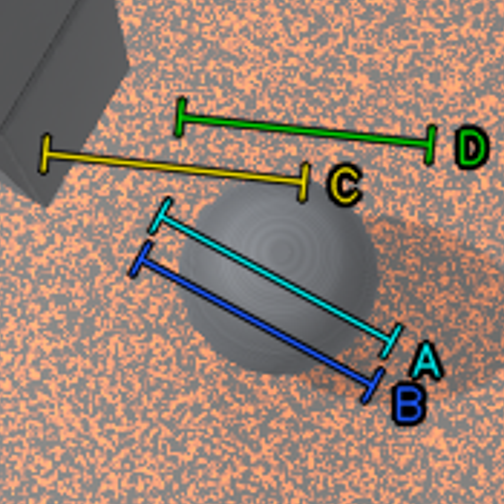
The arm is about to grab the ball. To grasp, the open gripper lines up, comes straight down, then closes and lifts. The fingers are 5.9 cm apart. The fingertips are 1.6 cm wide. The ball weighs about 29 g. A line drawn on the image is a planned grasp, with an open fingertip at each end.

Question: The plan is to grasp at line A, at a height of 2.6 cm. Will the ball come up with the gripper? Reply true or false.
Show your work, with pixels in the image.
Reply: Open fingertips: [160, 216] and [391, 341]
Way in: clear.
The fingers overlap it by 1.9 cm from their tips.
Width at the pads: 4.3 cm
Once gripped, the pads press on it about 10° from head-on.
Weight: about 29 g
Center of mass: [279, 275], 0.2 cm horizontally from the middle of where it's gripped
The pads can hold that.
Answer: true
